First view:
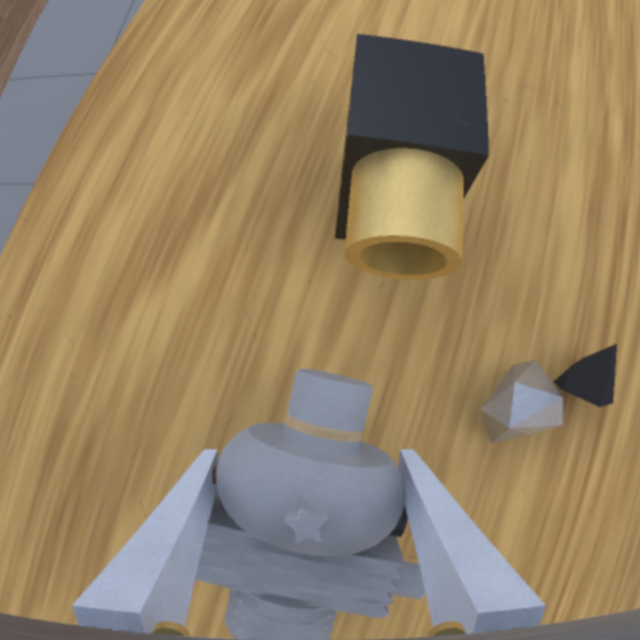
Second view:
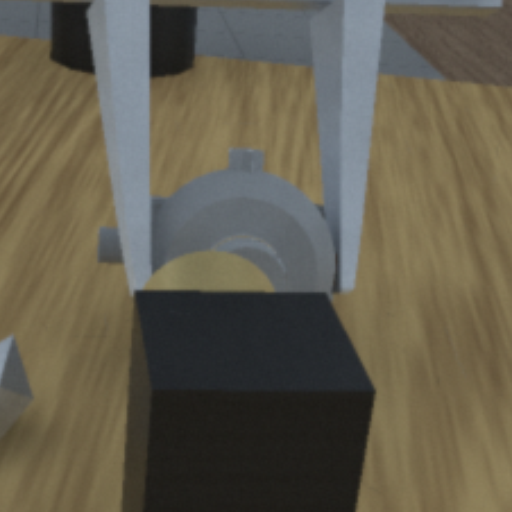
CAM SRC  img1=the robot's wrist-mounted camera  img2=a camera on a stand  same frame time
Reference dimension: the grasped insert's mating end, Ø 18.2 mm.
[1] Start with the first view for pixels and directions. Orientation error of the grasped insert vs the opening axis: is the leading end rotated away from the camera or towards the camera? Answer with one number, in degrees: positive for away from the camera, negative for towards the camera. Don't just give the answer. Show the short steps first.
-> If it were straight, the grasped insert would be seen about 81° from end-on
It's seen about 95° from end-on
Its back end leans 95 - 81 = 14° away from the camera, so its leading end points towards the camera
Answer: -14
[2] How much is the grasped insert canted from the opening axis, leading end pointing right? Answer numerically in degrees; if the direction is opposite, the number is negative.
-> 7
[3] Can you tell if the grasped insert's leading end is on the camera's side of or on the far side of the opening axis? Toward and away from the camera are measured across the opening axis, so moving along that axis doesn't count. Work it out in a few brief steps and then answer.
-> The first view: leading end at (335, 377), opening at (403, 259)
The second view: leading end at (246, 287), opening at (206, 317)
Let g be the gap along the axis, d the offset away from the first view's camera, and s the offset to the right in the first view
s ≈ -13.3 mm
In the first view it looks 27.9 mm out along the axis: 0.93 g + 0.37 d + 0.02 s = 27.9
In the second view it looks 3.8 mm out along the axis: 0.47 g - 0.81 d + 0.36 s = 3.8
Solving: g = 28.0 mm, d = 5.7 mm
Answer: far side
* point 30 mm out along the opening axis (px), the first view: (393, 387)
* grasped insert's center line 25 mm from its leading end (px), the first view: (312, 479)
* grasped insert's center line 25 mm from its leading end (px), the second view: (238, 266)
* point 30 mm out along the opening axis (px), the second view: (188, 252)
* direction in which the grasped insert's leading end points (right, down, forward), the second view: [0.04, 0.21, -0.98]
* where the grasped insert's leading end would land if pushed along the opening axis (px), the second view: (269, 350)
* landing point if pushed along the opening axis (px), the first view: (346, 263)
